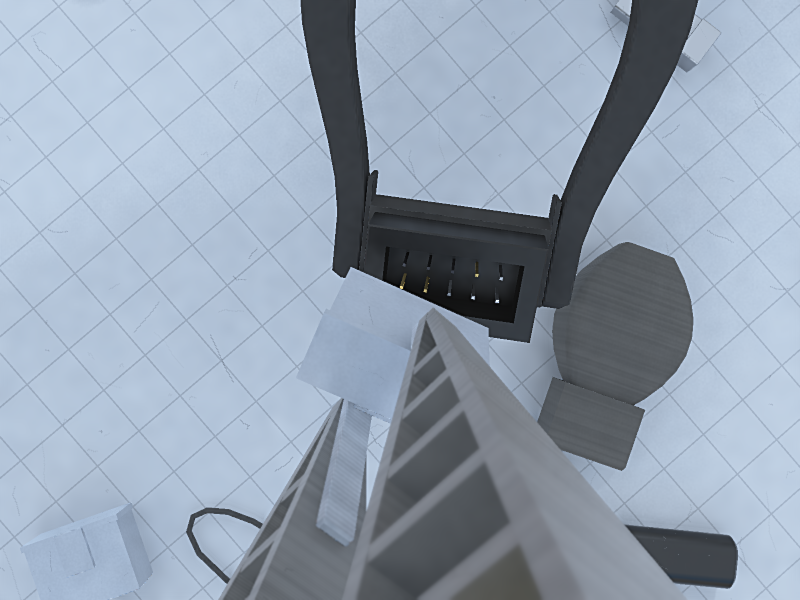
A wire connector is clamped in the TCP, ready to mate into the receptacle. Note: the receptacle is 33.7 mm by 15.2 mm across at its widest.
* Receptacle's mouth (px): x=450, y=285
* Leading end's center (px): x=406, y=324
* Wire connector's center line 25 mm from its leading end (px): x=395, y=377
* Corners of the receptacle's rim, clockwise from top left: x=385, y=246, x=524, y=266, x=513, y=323, x=379, y=303
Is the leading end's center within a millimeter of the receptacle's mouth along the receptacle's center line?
No
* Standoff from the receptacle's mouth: 19 mm
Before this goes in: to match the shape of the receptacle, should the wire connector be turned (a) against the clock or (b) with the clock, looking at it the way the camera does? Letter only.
a
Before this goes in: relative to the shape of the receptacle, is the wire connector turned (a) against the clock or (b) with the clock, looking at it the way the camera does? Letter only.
b
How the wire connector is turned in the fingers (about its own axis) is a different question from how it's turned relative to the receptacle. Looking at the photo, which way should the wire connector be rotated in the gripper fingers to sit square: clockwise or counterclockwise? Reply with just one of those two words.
clockwise
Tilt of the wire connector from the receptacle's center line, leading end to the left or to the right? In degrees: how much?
Left, 1°
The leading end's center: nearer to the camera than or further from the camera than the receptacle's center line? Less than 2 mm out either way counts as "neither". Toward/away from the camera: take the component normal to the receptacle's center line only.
Further
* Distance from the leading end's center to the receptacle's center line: 9 mm
